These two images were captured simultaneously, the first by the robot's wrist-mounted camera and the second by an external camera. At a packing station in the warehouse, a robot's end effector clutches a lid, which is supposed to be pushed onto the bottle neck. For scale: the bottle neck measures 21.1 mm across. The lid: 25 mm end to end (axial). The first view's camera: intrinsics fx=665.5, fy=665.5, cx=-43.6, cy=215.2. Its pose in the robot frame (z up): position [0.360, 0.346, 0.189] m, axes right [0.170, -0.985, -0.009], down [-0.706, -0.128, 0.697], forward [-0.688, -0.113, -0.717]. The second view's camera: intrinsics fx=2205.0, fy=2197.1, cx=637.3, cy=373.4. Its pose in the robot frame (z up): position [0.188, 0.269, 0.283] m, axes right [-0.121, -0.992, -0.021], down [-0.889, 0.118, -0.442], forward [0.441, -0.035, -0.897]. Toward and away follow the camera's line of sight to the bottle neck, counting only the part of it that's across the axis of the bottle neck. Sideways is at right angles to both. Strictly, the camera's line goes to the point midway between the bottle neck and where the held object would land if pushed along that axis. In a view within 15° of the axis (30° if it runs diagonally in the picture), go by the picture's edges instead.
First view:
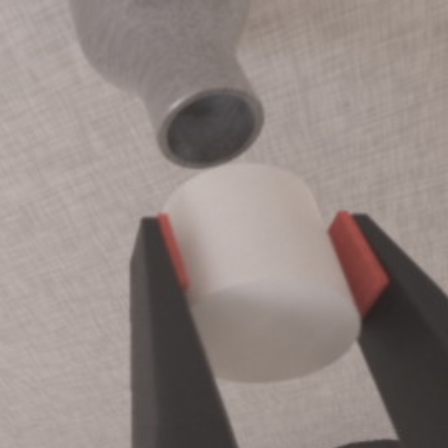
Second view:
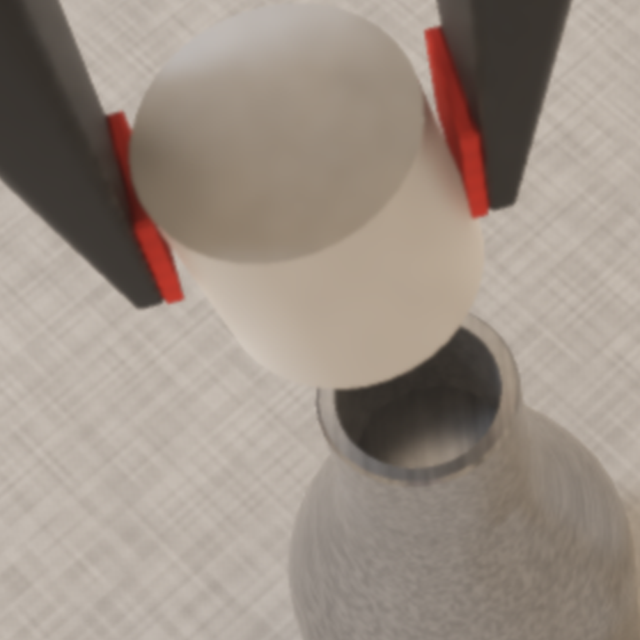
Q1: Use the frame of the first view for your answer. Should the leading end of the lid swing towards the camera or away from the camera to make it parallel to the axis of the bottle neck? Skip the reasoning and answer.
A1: Towards
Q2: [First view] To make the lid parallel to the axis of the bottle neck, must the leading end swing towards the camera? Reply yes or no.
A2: Yes
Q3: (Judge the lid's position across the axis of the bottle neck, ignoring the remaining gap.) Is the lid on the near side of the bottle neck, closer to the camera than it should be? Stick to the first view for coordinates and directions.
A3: Yes
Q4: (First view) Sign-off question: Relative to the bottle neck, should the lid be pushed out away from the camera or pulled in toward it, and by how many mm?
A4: Out away from the camera, 2 mm
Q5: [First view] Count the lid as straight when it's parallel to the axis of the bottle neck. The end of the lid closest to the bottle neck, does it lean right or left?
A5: It leans right.
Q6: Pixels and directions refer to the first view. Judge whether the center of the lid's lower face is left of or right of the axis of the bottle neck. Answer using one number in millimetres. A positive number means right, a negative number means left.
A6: -2
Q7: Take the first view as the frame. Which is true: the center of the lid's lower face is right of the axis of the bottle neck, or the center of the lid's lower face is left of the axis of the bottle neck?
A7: Left
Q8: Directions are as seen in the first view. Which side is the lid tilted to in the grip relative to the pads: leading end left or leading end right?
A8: Right
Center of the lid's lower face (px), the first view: (234,218)
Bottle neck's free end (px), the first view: (210,130)
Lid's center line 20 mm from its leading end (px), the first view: (257,310)
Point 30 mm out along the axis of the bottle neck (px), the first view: (257,238)
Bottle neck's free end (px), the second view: (417,391)
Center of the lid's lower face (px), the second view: (352,267)
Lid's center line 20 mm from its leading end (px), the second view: (291,158)
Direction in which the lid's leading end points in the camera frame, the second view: [0.14, 0.41, 0.90]
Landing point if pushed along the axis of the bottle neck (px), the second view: (387,390)
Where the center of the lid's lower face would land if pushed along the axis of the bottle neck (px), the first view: (196,126)
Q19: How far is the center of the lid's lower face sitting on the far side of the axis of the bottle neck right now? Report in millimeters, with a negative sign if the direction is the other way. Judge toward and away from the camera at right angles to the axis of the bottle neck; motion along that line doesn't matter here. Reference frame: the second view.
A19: 1
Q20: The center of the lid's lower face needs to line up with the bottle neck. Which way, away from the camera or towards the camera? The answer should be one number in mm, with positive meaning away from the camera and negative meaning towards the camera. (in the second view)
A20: -1
